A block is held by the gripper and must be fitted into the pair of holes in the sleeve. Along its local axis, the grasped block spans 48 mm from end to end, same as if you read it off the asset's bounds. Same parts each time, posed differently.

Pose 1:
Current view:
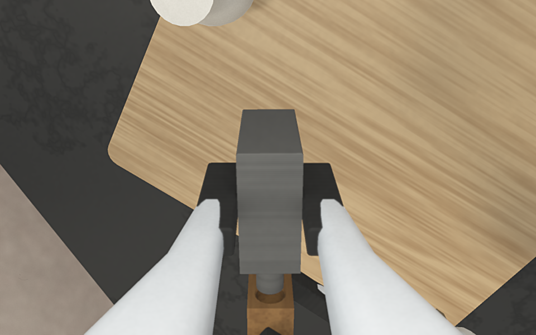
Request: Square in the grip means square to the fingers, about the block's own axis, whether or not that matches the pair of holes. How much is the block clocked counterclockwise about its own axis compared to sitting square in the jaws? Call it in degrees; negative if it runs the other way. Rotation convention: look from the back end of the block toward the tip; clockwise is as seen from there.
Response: 0

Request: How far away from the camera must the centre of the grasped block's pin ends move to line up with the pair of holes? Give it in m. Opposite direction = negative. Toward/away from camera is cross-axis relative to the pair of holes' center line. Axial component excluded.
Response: 0.000

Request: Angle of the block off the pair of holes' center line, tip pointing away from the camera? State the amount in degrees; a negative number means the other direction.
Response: 0

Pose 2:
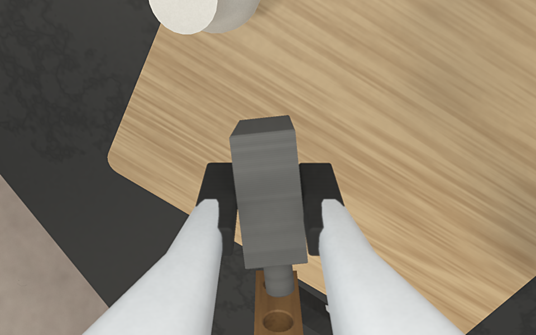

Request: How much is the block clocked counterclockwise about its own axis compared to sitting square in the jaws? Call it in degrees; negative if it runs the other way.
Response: -1

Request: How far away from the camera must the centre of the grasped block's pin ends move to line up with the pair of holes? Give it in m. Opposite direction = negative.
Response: -0.003

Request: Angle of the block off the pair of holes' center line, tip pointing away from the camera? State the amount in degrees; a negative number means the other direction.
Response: -12

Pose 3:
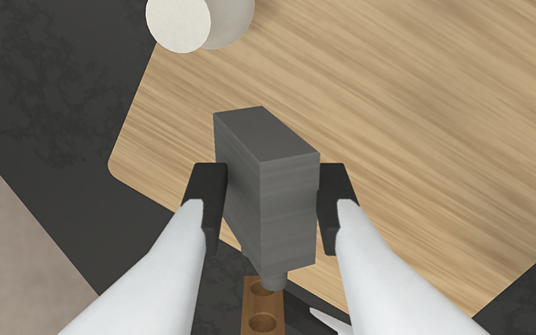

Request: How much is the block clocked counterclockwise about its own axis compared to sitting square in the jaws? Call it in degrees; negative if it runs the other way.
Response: 22

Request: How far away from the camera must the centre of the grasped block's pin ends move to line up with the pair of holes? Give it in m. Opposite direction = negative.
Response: 0.000

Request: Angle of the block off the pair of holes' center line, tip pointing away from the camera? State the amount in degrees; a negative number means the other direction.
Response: 3

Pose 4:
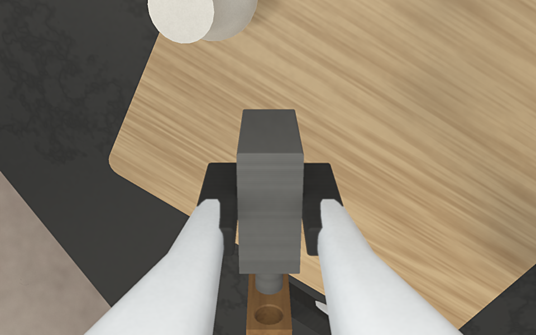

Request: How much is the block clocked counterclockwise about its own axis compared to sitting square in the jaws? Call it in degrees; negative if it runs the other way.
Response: 0

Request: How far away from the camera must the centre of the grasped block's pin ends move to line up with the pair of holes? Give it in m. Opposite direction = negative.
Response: 0.000

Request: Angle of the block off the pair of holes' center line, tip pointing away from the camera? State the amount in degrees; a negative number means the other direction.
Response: 0

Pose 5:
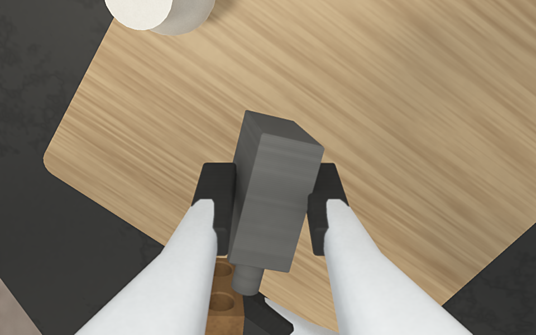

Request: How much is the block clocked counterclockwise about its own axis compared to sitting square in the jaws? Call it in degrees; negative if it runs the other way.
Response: 8

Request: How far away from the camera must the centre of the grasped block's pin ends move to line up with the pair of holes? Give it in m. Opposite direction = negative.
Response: 0.000

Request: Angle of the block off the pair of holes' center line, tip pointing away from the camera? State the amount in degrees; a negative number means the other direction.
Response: -6

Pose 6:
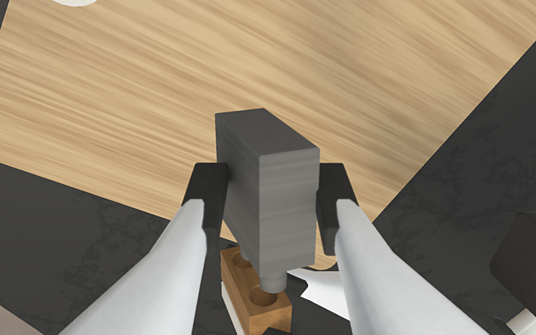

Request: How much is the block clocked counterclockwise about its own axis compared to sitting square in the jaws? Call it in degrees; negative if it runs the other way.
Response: 22

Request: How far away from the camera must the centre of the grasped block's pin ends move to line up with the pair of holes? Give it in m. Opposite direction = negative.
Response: 0.002

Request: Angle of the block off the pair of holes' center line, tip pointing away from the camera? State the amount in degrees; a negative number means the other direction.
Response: -8

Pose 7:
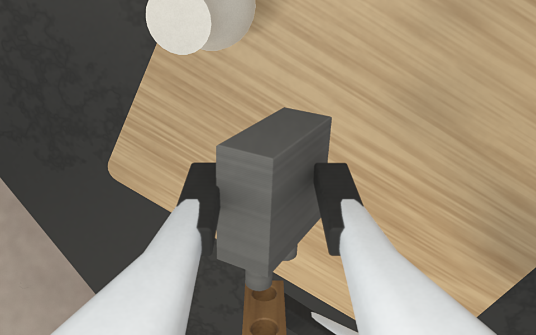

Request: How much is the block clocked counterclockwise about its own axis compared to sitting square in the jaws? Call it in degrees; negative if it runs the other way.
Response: -29

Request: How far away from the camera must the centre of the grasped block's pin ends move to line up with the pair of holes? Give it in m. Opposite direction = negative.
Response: -0.001

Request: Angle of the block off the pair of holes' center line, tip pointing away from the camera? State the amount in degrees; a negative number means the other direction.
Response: 2

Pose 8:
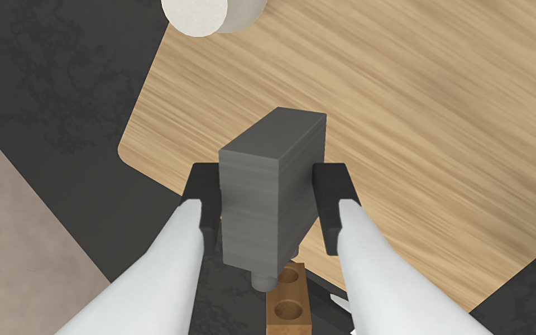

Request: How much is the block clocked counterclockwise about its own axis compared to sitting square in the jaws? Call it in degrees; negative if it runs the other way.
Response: -24

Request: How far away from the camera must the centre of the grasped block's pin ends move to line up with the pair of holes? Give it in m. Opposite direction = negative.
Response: 0.002

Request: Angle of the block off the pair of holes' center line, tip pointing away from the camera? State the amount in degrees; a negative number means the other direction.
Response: 0
